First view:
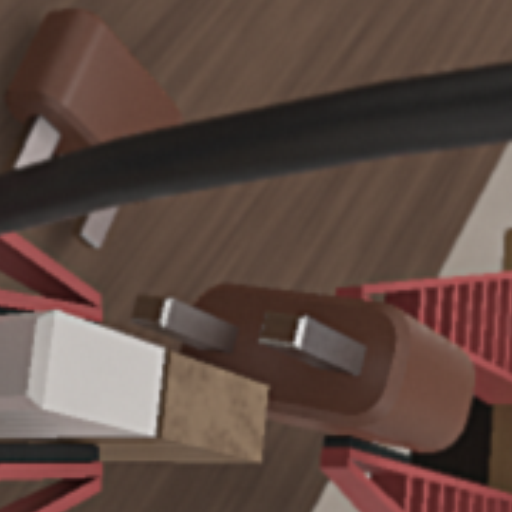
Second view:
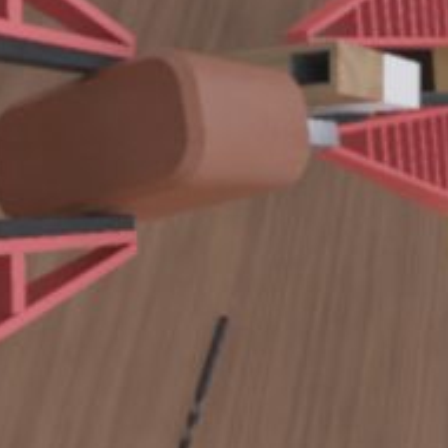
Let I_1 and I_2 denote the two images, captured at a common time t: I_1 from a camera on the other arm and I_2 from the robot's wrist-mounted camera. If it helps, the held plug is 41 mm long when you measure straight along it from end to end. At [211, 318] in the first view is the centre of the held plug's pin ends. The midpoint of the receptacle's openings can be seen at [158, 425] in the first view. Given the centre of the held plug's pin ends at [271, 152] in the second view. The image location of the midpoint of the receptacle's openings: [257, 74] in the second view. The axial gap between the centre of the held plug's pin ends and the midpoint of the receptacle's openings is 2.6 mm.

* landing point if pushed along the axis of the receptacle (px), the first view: [197, 312]

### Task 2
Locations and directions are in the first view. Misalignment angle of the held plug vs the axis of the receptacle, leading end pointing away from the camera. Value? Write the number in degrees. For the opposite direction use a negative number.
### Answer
-1.4
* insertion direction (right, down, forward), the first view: [-0.50, -0.16, -0.85]

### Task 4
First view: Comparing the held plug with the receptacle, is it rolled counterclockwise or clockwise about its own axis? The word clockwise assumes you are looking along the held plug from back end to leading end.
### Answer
counterclockwise

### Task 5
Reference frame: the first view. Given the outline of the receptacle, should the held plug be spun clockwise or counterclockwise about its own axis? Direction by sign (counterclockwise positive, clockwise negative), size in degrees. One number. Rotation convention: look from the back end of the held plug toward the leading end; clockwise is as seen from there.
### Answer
-10.3
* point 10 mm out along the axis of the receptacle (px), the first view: [209, 439]
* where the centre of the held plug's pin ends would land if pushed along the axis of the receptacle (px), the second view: [280, 153]

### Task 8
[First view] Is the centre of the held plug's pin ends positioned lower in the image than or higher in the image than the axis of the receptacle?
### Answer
higher
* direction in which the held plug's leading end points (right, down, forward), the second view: [0.49, 0.00, 0.87]
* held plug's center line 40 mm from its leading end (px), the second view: [82, 142]
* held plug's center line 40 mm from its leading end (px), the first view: [364, 385]

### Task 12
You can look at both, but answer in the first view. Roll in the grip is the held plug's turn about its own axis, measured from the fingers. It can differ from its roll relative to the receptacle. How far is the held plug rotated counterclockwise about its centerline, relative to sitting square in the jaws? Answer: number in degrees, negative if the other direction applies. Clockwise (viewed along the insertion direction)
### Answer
10.3
